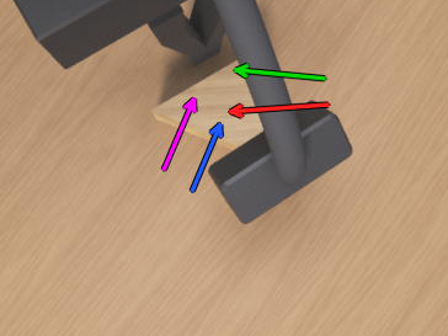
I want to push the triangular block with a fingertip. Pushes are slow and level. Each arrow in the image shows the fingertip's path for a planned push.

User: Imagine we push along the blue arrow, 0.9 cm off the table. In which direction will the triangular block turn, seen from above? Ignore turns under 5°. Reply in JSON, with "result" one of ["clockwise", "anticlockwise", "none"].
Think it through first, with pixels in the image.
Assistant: The push goes from (192, 190) to (219, 125).
In the image, it goes mostly up.
The center of mass is at (225, 109).
The push's line passes through the center of mass.
Pushing up, through the center of mass, slides it with almost no turn.
Answer: {"result": "none"}
